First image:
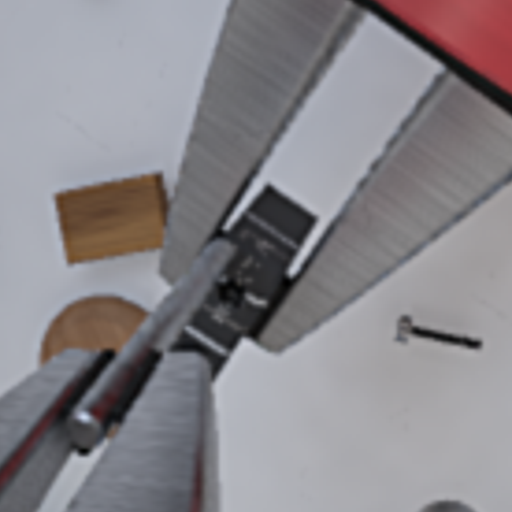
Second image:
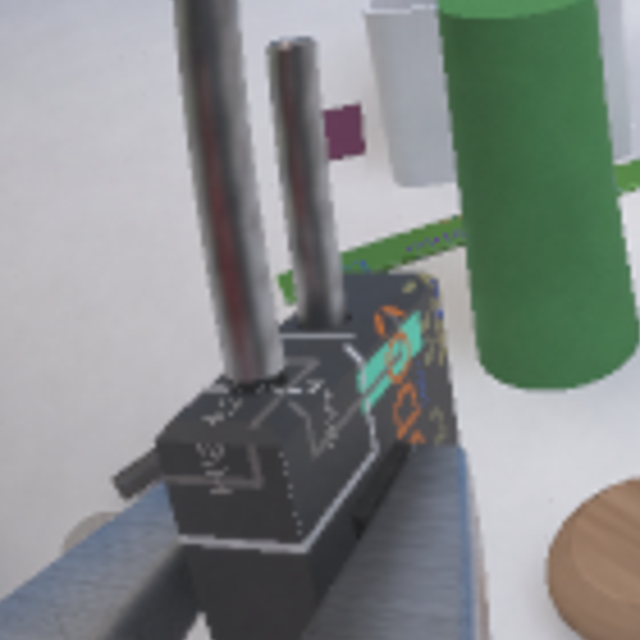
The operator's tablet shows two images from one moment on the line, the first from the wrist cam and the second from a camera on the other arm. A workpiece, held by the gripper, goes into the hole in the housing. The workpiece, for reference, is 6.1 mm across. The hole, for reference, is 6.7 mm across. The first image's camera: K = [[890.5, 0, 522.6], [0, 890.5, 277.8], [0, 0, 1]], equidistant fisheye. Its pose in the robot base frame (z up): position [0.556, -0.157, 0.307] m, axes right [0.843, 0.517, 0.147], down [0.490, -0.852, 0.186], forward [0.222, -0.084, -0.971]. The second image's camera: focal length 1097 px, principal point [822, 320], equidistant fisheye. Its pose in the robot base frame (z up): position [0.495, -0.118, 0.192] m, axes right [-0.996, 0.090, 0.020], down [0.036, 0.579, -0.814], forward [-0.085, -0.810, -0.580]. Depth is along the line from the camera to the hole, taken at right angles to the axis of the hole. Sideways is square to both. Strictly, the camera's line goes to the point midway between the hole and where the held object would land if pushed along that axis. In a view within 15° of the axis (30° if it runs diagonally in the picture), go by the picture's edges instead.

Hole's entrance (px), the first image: [231, 294]
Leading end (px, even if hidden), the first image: [221, 252]
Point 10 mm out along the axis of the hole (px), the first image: [217, 315]
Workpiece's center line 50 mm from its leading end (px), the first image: [126, 375]
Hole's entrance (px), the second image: [256, 382]
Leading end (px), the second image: [256, 374]
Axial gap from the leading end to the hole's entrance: 5.1 mm
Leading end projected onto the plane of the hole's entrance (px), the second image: [266, 423]
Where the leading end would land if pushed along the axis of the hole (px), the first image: [229, 243]

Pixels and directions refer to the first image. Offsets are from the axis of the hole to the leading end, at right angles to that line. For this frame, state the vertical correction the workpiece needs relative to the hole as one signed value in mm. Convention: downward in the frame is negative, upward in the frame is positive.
-11.5 mm

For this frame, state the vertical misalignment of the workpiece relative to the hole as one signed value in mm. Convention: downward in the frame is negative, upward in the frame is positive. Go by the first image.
+11.5 mm
